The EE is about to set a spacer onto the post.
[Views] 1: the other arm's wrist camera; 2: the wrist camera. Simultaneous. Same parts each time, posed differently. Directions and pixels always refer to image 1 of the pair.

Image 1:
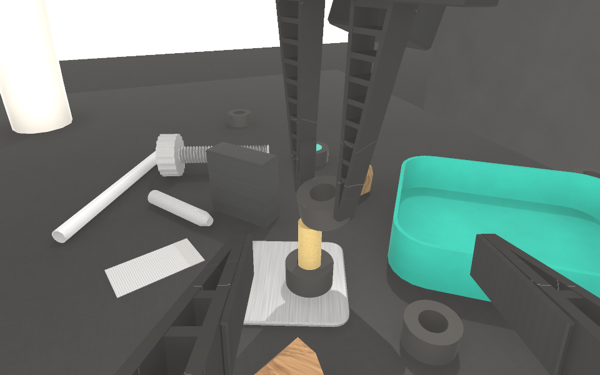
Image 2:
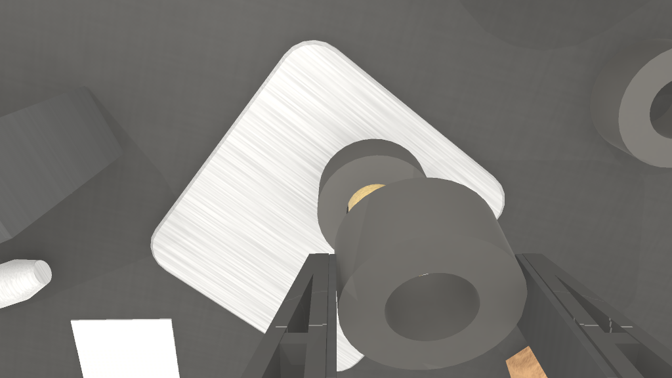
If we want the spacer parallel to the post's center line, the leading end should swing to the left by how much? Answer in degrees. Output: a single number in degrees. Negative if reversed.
8.4
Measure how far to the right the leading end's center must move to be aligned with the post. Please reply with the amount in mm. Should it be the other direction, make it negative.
-8.6
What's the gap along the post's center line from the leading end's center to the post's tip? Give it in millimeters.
5.2 mm

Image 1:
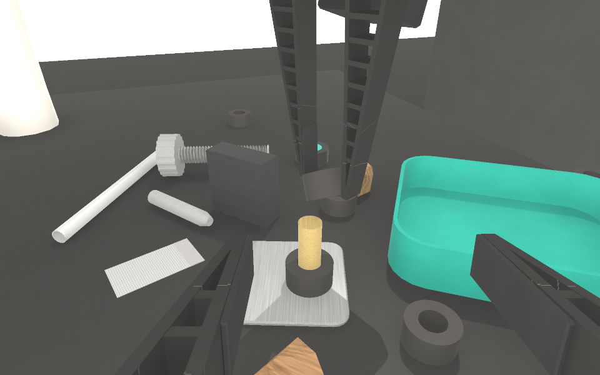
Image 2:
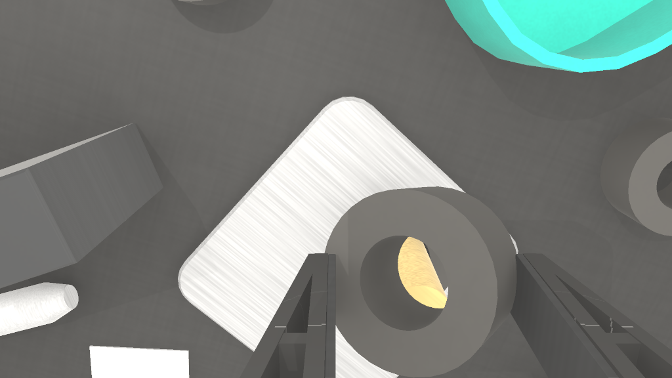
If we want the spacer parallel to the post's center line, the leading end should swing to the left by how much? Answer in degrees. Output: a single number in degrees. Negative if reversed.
12.0
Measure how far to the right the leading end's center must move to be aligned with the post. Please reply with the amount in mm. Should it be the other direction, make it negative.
-11.3
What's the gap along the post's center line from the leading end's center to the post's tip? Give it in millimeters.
10.3 mm
